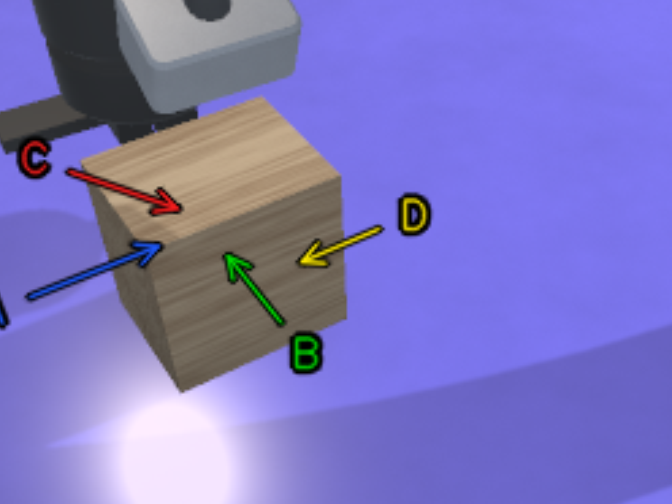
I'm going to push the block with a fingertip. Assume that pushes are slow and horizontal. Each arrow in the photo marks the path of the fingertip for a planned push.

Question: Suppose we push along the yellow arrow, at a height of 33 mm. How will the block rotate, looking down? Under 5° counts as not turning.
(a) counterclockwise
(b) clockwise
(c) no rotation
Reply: b
